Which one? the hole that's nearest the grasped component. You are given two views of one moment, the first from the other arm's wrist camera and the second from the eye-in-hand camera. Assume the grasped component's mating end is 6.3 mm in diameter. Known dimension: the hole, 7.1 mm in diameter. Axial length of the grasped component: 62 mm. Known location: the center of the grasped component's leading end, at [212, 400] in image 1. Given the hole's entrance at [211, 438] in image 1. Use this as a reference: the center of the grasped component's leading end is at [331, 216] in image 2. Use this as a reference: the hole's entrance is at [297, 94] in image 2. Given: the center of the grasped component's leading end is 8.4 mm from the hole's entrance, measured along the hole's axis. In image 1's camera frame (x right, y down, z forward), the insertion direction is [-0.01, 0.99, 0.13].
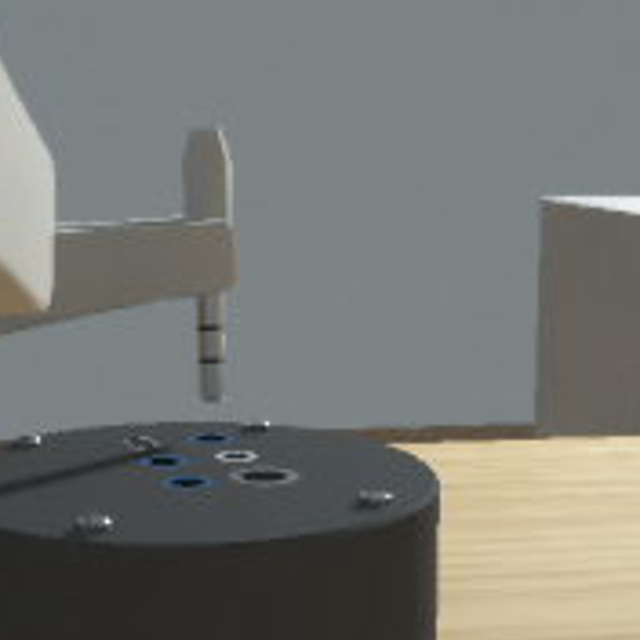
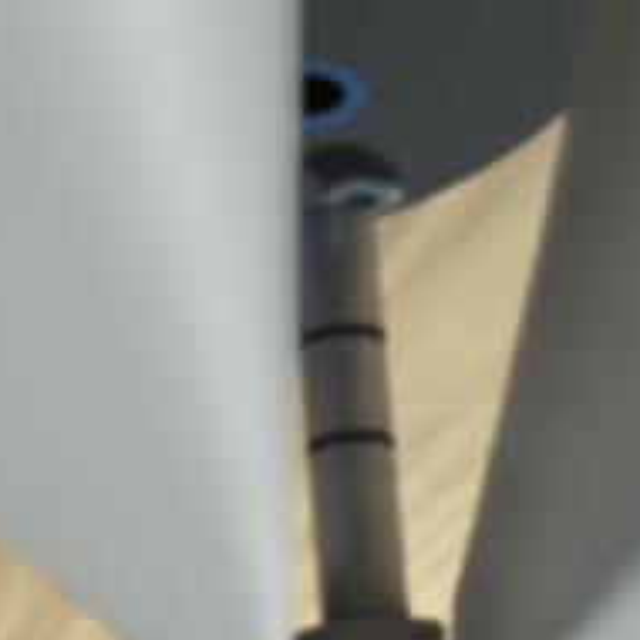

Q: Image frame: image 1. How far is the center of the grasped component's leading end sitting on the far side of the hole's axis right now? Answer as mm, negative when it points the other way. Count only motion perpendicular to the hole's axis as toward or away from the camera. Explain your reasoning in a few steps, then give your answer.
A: Image 1: tip at [212, 400], hole at [211, 438]
Image 2: tip at [331, 216], hole at [297, 94]
Let g be the gap along the axis, d the offset away from image 1's camera, and s the offset to the right in image 1
s ≈ 0.3 mm
In image 1 it looks 8.7 mm out along the axis: 0.98 g + 0.21 d = 8.7
In image 2 it looks 2.4 mm across the axis (right is positive): 0.93 d - 0.36 s = 2.4
Solving: g = 8.3 mm, d = 2.7 mm
=> 2.7
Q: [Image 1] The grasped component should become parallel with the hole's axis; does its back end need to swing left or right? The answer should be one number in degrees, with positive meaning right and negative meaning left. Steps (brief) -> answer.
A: Tip at [212, 400]
50 mm back along its center line: [206, 183]
If it were straight, that would be at [211, 183]
The difference has a component of 5.1 px left
At about 4.41 px/mm, that's 5.1 / 4.41 = 1.2 mm
Its back end leans asin(1.2 / 50) = 1° that way, so its tip points right
=> 1
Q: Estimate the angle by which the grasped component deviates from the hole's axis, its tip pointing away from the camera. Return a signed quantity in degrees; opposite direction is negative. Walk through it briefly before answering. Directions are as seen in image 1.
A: If it were straight, the grasped component would be seen about 79° from end-on
It's seen about 83° from end-on
Its back end leans 83 - 79 = 4° farther from the camera, so its tip points closer to the camera
=> -4
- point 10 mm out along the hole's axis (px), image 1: [210, 395]
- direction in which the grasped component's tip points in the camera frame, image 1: [0.02, 1.00, 0.06]
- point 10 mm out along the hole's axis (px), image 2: [297, 230]
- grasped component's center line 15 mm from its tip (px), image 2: [348, 421]
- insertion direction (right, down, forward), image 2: [0.00, -0.99, 0.11]
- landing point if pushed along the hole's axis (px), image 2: [330, 103]
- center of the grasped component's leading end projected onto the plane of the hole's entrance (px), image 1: [212, 436]
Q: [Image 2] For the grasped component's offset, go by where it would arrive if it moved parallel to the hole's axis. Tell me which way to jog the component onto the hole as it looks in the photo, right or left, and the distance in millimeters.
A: Left, 2.4 millimeters
